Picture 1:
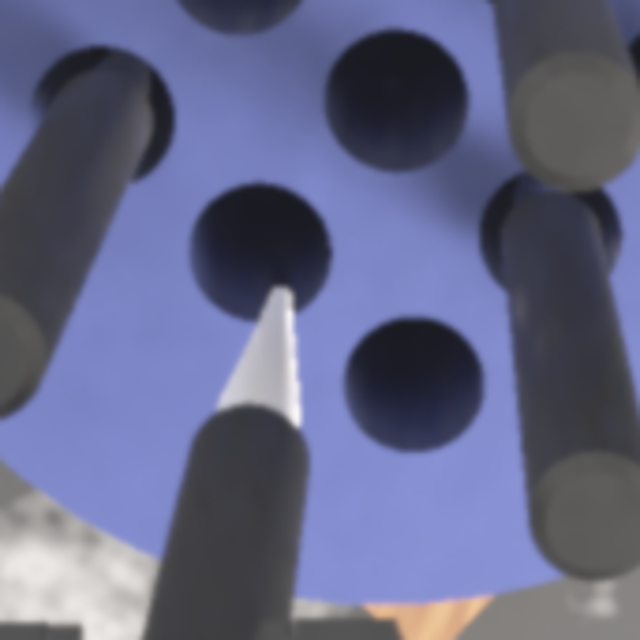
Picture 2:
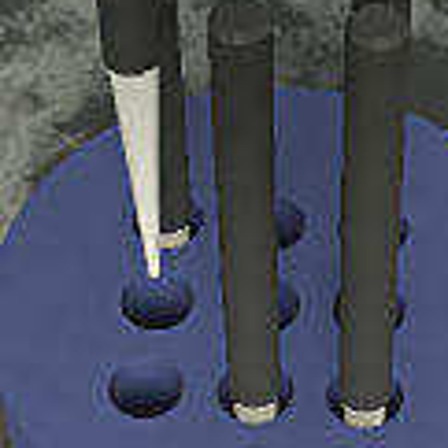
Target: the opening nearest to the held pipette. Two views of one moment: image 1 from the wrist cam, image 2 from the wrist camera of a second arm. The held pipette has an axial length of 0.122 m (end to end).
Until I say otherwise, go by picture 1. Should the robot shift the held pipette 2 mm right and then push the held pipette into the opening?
No. That move goes the wrong way. Shift the held pipette 2 mm left. Then guide it straight in.
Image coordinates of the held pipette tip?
[281, 296]
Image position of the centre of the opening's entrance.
[260, 253]
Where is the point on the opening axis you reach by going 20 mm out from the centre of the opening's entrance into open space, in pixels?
[247, 312]
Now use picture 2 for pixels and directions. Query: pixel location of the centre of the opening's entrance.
[157, 300]
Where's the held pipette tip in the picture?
[154, 272]
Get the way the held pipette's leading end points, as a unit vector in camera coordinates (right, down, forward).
[-0.08, 0.57, 0.82]
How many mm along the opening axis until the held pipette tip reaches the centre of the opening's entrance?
10 mm
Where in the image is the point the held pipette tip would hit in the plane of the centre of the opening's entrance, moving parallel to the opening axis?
[158, 312]
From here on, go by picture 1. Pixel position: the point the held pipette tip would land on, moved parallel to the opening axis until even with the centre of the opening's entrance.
[286, 267]
